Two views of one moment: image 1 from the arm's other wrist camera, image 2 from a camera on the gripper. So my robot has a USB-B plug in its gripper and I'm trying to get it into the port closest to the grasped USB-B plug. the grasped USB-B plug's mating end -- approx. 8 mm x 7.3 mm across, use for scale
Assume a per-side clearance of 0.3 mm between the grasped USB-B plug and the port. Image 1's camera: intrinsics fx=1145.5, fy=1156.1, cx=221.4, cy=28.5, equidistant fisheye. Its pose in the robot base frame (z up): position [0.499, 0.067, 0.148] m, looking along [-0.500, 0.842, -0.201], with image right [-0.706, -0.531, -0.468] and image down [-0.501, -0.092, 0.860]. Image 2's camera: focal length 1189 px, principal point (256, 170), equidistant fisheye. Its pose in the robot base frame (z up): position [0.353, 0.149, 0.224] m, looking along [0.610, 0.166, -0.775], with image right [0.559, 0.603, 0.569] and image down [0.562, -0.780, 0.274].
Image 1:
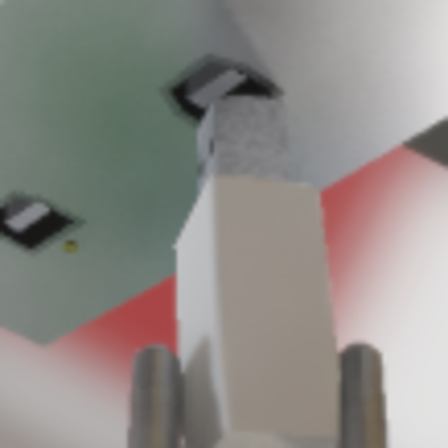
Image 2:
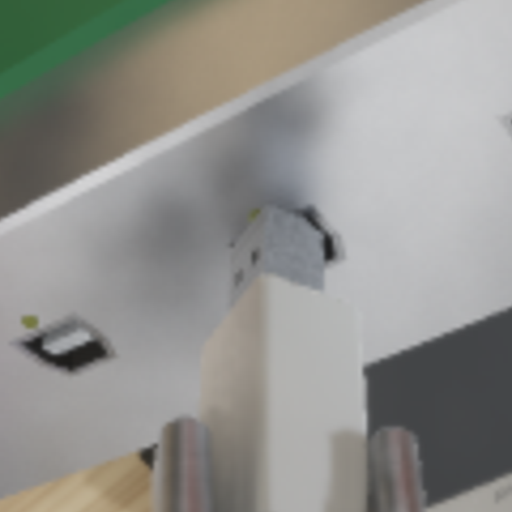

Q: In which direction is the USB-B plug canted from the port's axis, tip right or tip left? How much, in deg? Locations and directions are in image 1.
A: left, 2°
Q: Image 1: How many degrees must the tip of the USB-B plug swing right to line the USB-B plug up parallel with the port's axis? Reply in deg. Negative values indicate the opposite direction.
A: 2
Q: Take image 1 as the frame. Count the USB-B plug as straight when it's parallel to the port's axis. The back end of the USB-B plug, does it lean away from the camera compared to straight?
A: Yes
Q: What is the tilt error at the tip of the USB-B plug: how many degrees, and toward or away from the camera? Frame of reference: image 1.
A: 3° toward the camera
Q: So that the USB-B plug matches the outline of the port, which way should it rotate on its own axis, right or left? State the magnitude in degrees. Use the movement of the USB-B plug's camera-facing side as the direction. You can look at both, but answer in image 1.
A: right, 29°
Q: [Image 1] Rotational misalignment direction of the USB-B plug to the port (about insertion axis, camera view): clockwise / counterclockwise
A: counterclockwise
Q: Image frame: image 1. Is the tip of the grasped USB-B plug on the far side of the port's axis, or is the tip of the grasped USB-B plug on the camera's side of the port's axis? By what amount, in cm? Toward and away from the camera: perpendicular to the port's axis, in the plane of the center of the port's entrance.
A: far side, 0.26 cm
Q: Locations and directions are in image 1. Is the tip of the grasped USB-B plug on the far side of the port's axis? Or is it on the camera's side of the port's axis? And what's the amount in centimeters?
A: far side, 0.26 cm
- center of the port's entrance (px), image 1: (216, 94)
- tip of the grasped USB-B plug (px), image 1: (238, 117)
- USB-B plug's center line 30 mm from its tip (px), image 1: (257, 384)
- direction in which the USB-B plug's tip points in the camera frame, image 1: [-0.05, -0.74, 0.67]
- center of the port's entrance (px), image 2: (294, 248)
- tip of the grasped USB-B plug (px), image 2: (278, 237)
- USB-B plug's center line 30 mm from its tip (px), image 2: (279, 483)
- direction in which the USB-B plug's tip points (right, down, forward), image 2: [0.01, -0.68, 0.73]
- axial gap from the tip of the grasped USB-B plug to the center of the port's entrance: 0.09 cm
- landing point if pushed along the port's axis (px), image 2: (278, 230)
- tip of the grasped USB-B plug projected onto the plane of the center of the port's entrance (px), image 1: (238, 111)
